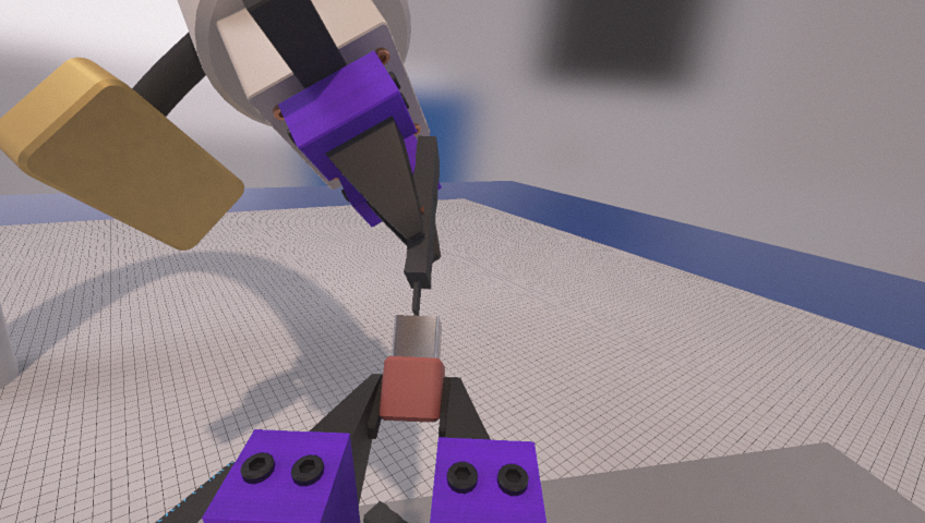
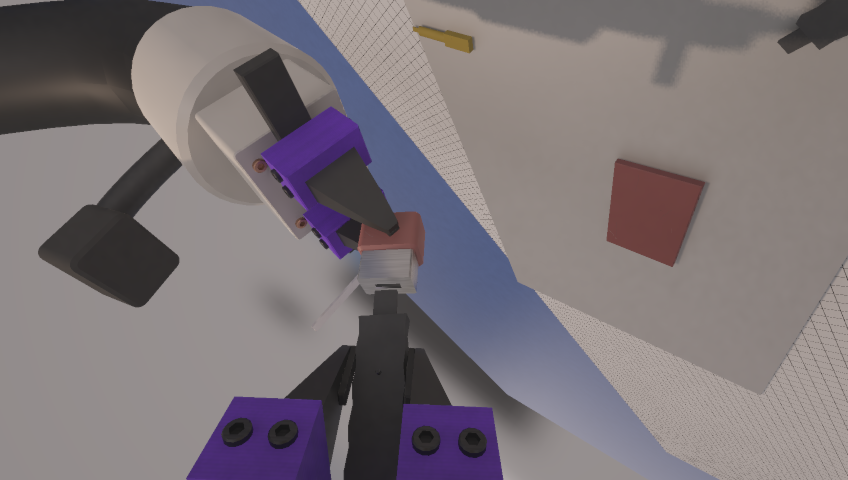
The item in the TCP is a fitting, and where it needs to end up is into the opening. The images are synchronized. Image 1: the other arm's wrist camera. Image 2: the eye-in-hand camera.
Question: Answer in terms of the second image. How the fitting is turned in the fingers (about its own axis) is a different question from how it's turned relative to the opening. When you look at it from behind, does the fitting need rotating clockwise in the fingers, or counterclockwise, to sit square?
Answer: clockwise
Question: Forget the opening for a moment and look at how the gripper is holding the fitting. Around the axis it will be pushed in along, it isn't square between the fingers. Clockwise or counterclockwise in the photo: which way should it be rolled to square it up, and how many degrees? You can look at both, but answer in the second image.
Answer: clockwise, 8 degrees
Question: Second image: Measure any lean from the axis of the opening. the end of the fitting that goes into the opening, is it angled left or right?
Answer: left
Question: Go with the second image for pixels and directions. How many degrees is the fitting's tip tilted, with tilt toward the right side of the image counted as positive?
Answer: -3°
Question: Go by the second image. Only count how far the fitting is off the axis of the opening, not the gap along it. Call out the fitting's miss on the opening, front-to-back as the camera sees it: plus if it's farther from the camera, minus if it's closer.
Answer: -1.4 mm
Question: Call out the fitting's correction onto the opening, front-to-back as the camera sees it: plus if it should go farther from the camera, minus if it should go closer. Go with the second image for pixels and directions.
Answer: +1.4 mm
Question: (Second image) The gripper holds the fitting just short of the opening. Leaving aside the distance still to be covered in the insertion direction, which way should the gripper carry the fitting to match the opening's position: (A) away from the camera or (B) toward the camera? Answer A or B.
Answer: A
